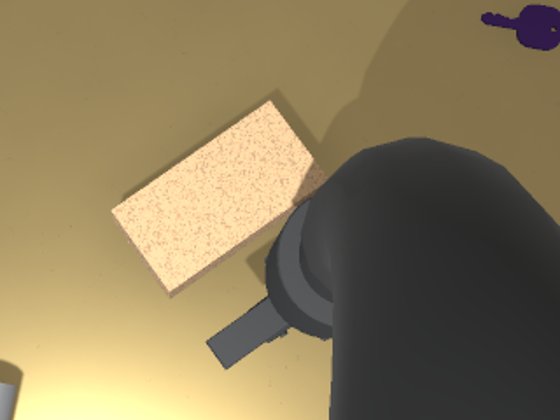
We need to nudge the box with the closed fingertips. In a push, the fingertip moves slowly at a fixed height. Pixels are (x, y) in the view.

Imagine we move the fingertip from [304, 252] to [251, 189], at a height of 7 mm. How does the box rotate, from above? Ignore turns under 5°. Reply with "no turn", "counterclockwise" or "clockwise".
counterclockwise
